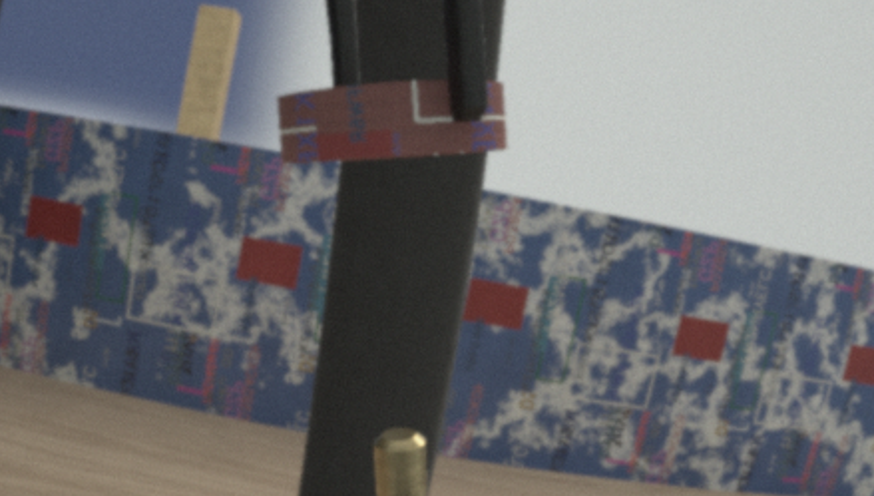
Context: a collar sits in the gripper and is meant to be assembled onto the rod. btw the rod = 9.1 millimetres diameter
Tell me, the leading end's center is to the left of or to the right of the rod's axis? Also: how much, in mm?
right, 2 mm

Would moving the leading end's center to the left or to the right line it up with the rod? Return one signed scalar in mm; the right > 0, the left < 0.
-2
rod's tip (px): [399, 434]
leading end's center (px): [394, 155]
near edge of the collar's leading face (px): [395, 157]
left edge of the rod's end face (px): [381, 434]
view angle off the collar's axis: 89°
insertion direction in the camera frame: [0.06, 0.99, 0.11]
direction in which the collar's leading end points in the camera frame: [0.07, 0.99, 0.10]
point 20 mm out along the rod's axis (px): [393, 324]
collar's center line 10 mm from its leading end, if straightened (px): [390, 96]
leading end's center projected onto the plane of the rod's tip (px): [409, 429]
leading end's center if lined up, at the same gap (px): [383, 156]
